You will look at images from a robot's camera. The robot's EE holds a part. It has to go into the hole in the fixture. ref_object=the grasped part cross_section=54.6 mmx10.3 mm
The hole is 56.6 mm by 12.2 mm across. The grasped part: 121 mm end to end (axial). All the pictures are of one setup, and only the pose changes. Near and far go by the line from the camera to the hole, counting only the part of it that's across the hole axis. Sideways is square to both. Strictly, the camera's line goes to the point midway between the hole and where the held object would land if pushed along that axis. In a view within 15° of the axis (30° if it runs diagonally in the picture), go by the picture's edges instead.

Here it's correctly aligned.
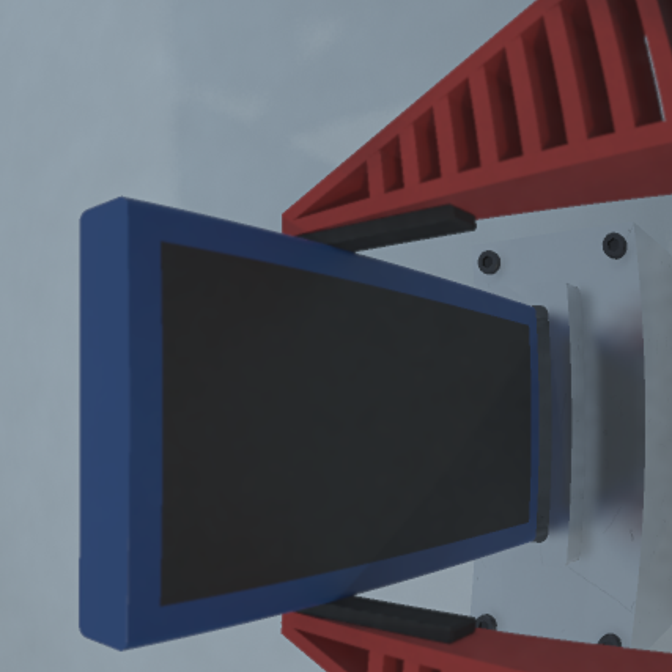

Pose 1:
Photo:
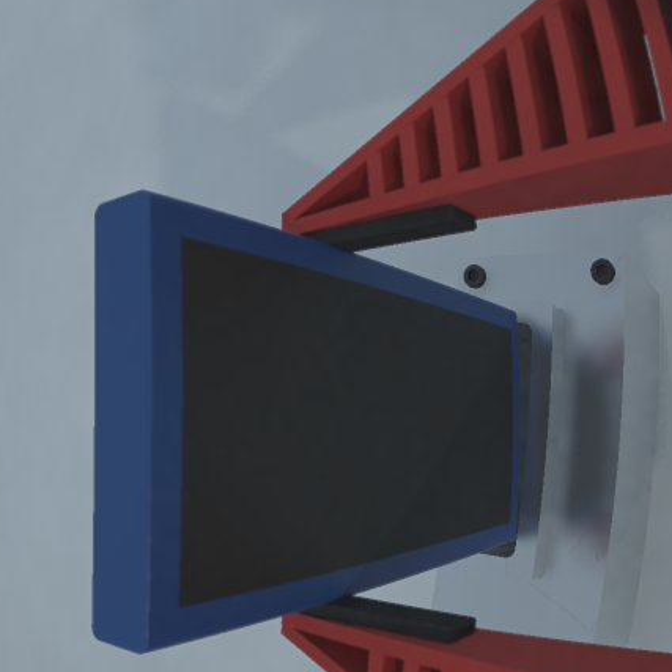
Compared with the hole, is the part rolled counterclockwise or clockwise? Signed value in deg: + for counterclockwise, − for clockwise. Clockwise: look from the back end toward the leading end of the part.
+3

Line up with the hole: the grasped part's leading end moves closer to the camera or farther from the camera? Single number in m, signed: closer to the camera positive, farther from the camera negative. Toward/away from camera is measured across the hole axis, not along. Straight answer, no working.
0.0000
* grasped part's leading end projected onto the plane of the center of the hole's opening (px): (505,426)

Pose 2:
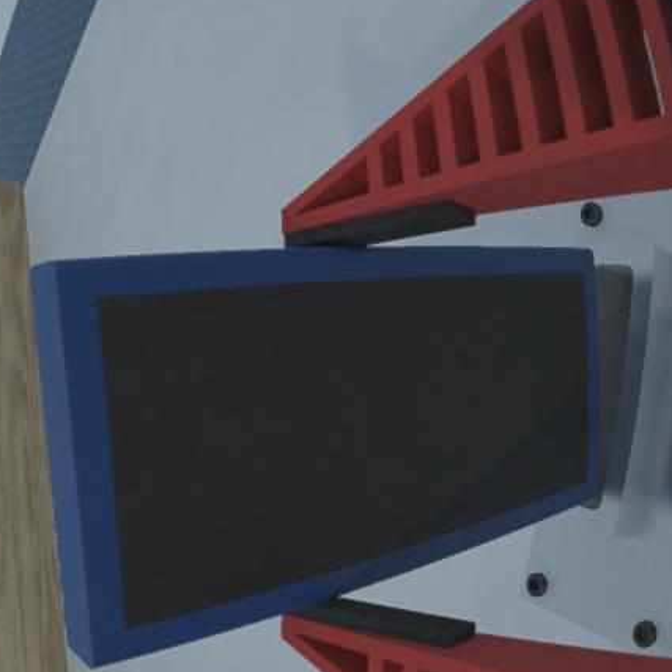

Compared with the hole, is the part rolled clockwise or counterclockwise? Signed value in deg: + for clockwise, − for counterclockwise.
-4

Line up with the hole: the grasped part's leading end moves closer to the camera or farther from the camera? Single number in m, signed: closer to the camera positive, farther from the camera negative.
-0.0020
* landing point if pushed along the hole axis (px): (608,379)

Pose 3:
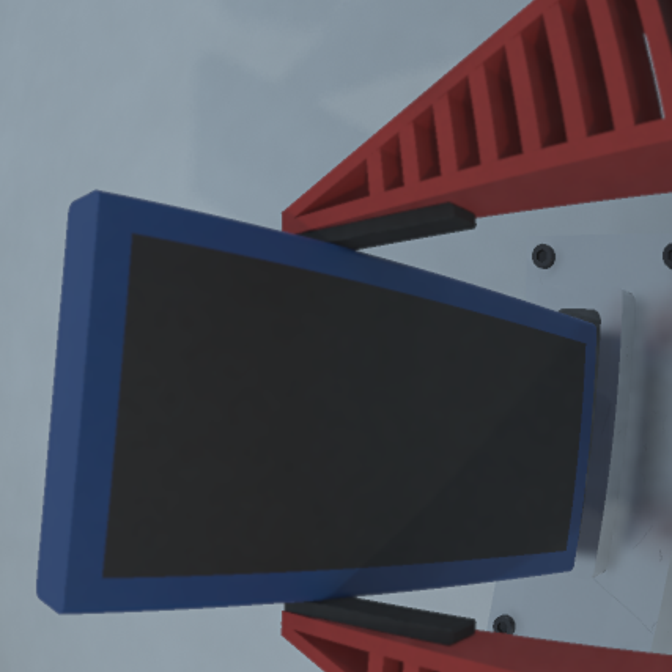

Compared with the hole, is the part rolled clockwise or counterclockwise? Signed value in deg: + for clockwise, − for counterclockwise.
-2

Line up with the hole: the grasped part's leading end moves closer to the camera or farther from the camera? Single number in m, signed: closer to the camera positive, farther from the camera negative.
-0.0035
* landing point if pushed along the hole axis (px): (583,445)

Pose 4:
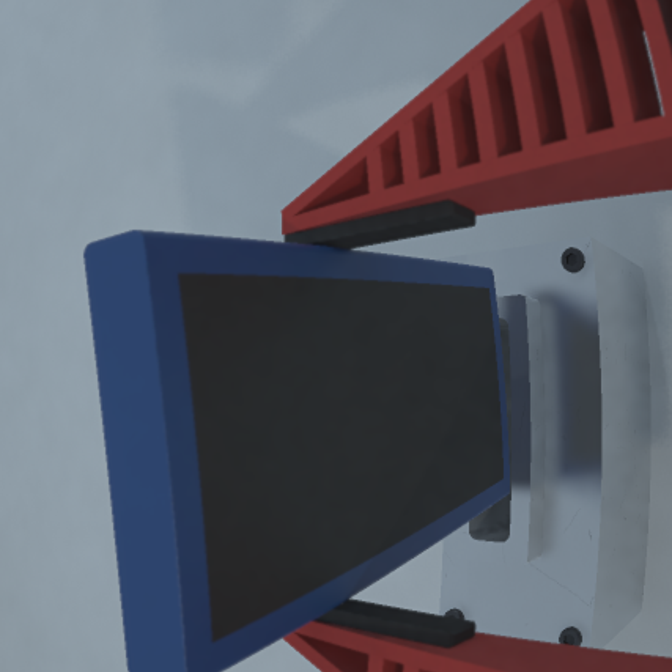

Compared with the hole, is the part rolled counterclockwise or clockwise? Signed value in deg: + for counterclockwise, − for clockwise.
+1

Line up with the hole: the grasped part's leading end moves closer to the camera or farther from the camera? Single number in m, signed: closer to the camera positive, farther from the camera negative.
-0.0039
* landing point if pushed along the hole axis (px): (502,383)

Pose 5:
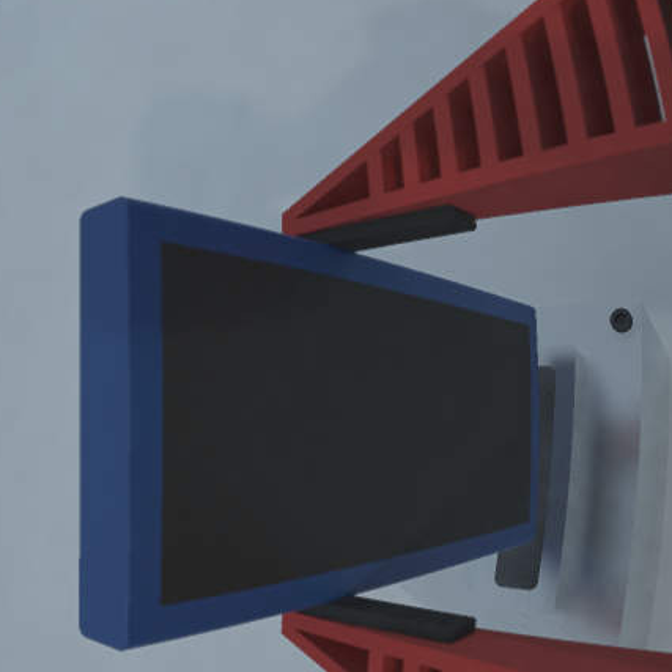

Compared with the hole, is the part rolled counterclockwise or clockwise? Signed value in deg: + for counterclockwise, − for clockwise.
0
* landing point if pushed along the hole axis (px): (539,436)

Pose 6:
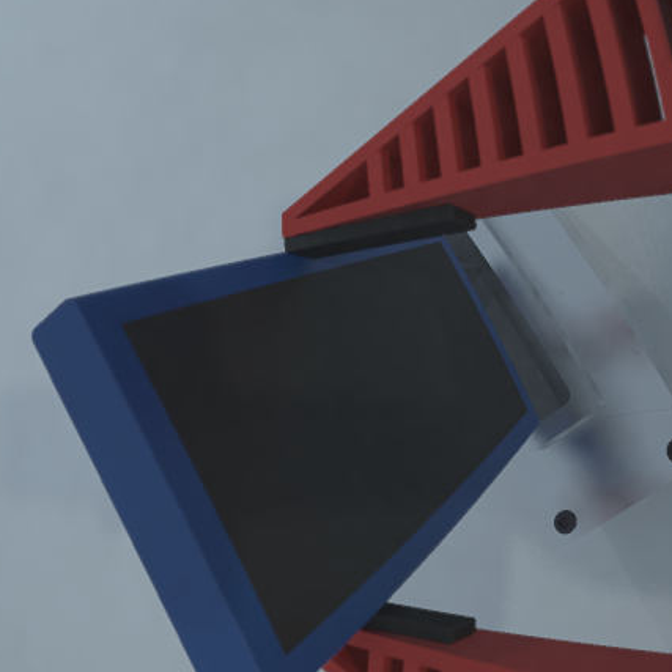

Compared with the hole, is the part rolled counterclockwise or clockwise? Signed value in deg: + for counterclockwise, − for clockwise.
-9
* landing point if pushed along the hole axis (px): (499,338)

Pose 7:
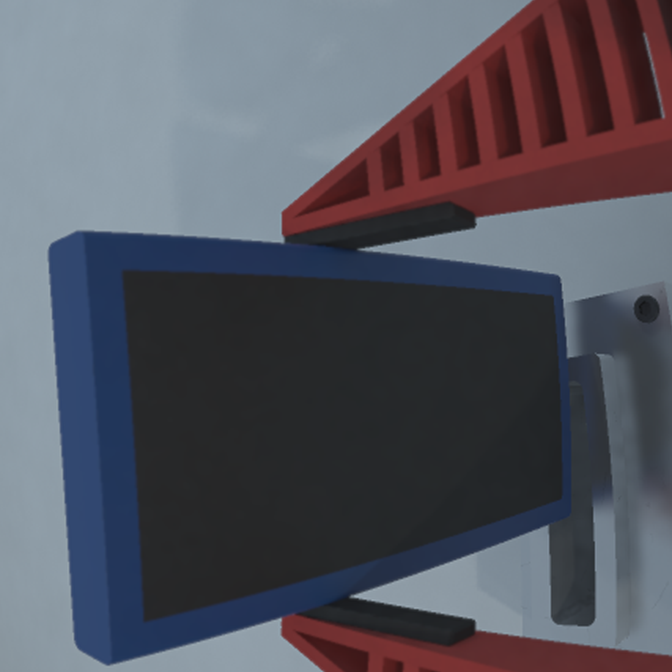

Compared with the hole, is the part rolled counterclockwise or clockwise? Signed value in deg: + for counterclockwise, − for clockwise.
-6
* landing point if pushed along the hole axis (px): (558,396)
